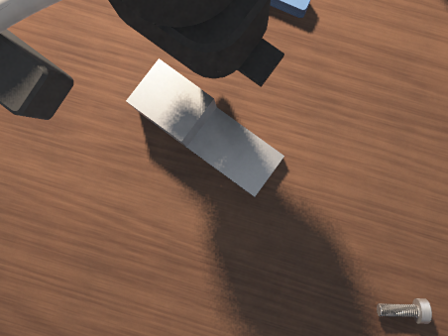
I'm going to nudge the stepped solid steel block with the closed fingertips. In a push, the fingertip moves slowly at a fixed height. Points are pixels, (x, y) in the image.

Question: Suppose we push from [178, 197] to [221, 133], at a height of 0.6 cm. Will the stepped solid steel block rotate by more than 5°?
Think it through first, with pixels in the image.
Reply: In the image, it goes mostly up.
The center of mass is at [190, 118].
The push's line passes right of the center of mass.
Pushing up, right of the center of mass, turns it counterclockwise.
Answer: Yes.
